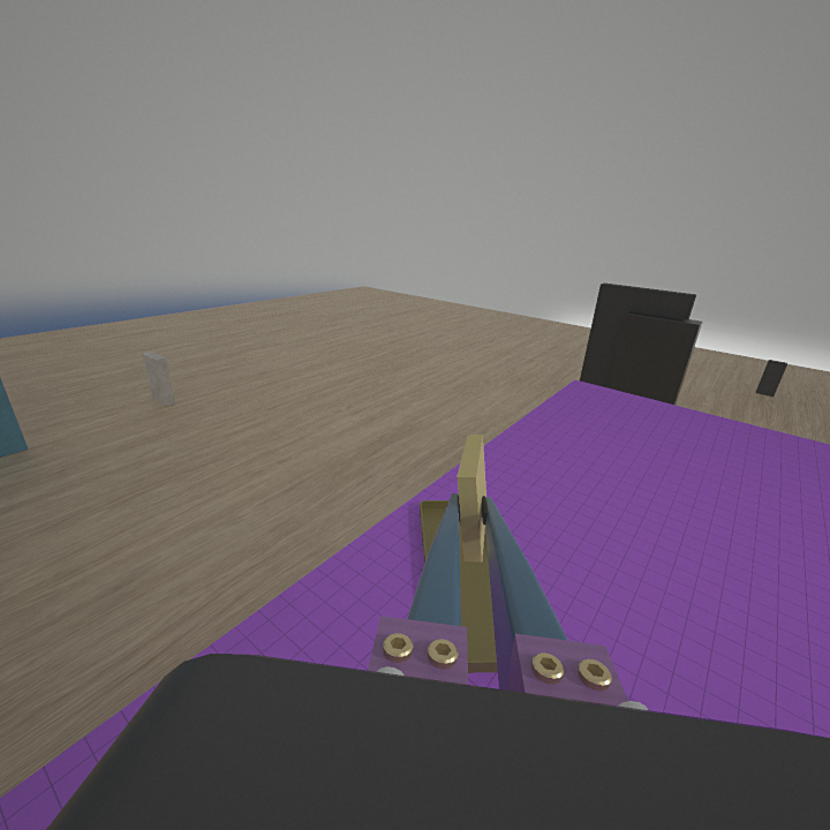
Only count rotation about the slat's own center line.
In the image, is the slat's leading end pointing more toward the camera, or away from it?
away
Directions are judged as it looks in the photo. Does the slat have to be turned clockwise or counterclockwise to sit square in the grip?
clockwise
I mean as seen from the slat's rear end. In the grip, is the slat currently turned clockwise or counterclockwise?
counterclockwise
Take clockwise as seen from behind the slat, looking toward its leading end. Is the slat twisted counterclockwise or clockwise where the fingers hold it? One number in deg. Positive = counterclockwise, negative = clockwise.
10
